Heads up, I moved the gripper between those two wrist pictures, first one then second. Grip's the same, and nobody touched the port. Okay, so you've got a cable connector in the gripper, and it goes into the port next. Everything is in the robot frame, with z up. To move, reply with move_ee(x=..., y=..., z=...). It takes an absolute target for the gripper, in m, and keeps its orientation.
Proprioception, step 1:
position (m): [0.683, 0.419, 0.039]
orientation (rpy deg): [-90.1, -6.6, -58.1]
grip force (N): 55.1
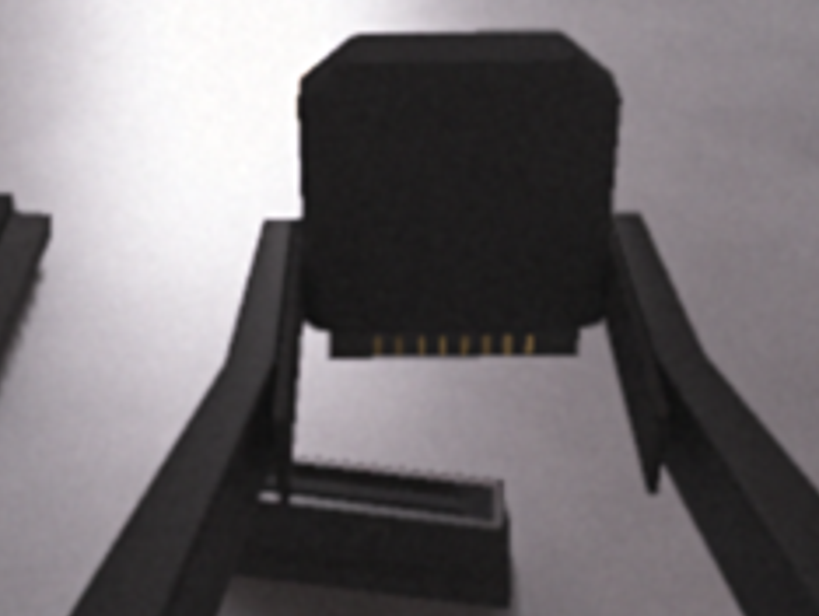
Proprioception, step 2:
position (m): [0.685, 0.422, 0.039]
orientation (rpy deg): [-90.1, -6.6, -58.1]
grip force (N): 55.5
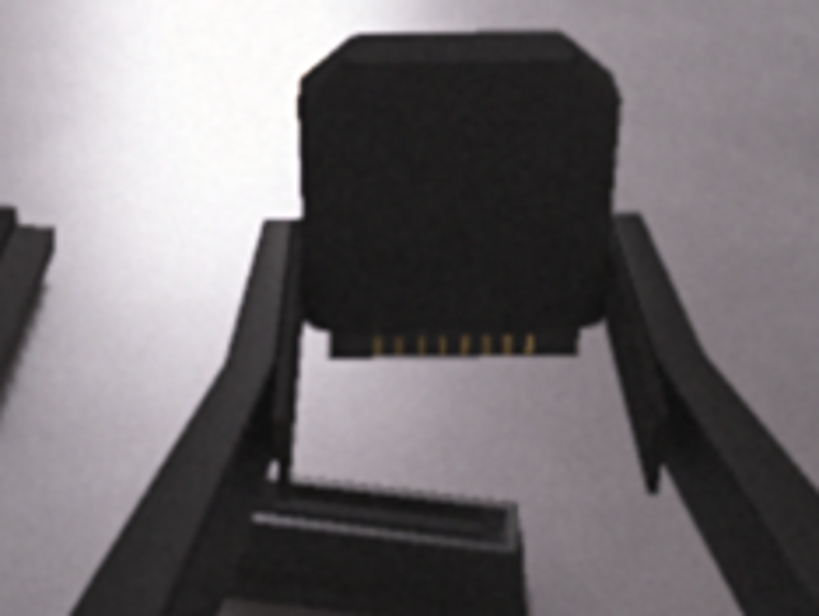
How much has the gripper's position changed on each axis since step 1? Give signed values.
[0.002, 0.003, 0.000]
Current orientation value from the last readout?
[-90.1, -6.6, -58.1]
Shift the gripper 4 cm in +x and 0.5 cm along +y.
move_ee(x=0.725, y=0.427, z=0.039)
